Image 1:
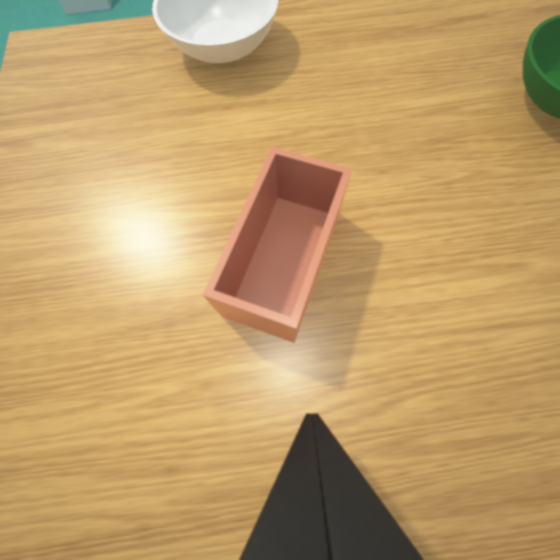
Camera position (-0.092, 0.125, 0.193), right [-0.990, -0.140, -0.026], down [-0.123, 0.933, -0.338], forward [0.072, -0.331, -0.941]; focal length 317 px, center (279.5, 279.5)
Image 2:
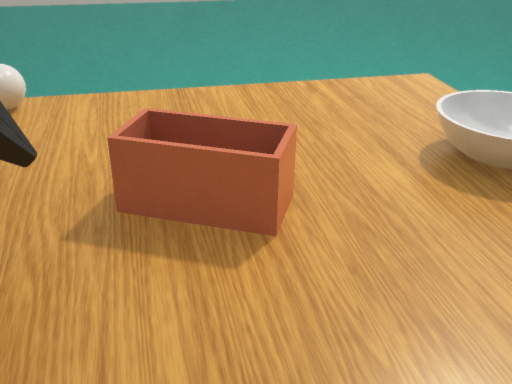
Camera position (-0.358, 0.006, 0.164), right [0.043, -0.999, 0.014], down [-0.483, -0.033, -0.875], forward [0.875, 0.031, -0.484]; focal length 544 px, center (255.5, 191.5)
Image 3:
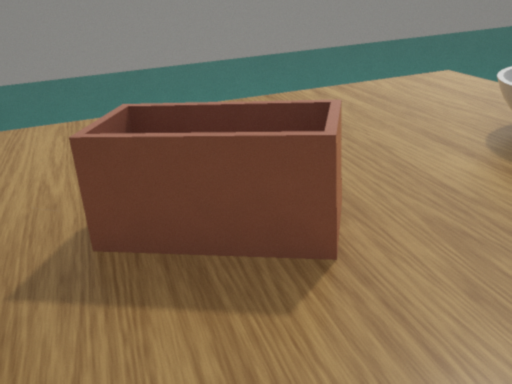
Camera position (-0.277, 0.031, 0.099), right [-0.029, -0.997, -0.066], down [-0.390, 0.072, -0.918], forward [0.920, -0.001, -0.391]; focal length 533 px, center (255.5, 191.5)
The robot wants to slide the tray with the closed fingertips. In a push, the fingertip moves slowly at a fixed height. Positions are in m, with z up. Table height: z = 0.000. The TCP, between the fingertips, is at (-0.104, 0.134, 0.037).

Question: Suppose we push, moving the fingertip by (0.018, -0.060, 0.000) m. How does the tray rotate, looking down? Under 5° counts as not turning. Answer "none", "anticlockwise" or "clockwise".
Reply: none
